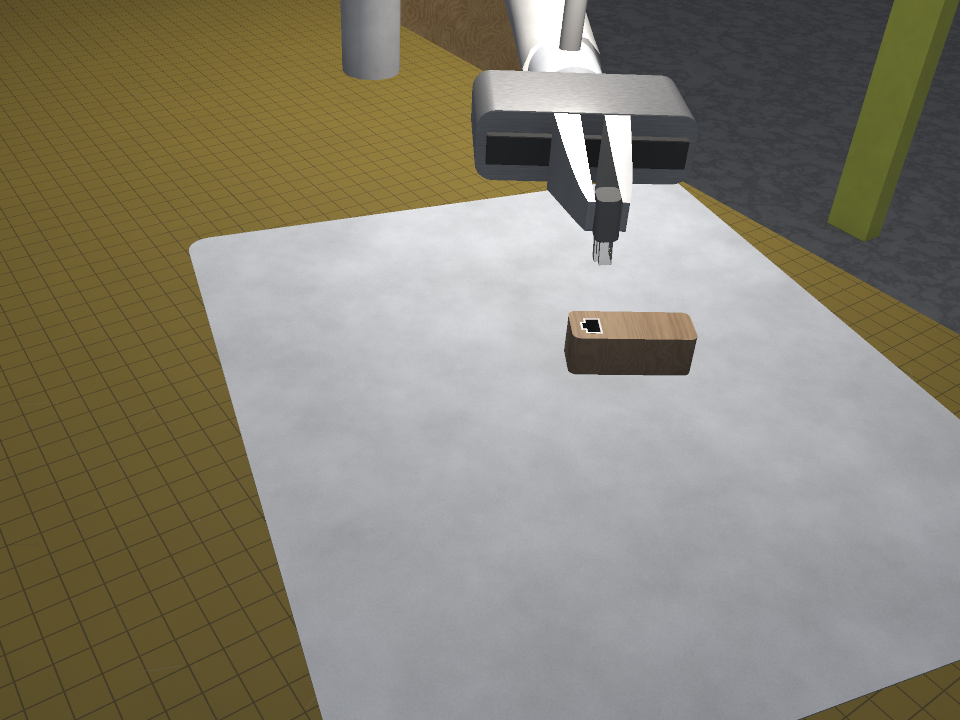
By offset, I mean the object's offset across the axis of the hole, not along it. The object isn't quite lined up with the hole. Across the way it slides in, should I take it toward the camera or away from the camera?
away
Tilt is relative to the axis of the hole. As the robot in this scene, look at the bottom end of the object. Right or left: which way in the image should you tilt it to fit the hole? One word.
left
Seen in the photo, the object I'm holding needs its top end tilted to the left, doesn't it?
No
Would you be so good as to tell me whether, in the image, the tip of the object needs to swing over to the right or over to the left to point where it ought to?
It needs to swing 3° over to the left.
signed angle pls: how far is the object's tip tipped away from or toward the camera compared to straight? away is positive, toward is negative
+5°
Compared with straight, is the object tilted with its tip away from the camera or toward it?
It's tilted with its tip away from the camera.
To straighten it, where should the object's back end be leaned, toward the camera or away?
It should be leaned away from the camera.
